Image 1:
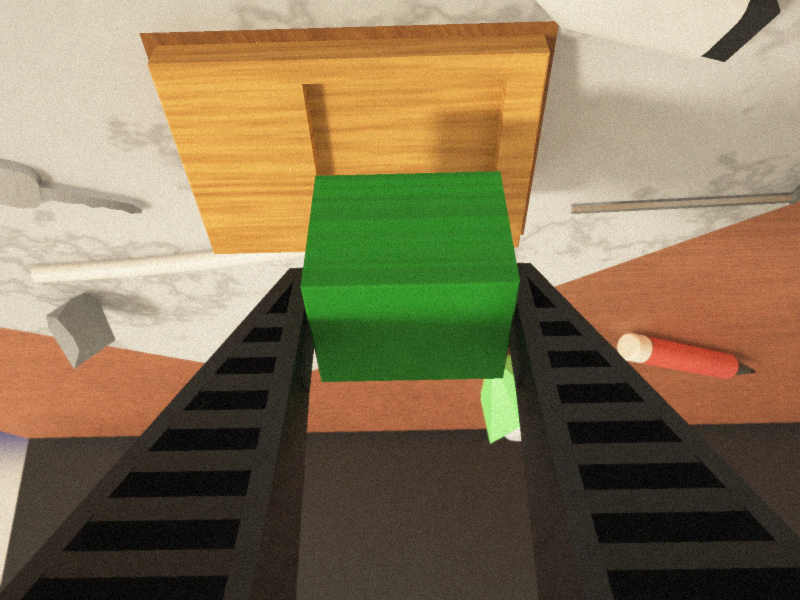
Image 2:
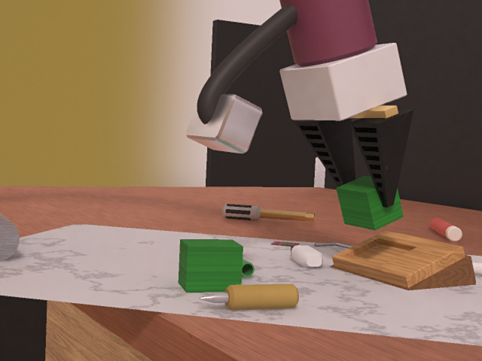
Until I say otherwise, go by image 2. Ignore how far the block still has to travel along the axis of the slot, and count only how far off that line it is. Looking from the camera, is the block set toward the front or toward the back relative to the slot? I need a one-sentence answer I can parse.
It is set toward the back.
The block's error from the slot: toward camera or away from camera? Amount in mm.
Away from camera, 1 mm.
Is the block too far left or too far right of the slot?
right
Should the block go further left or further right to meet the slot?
left
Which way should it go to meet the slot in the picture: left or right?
Left
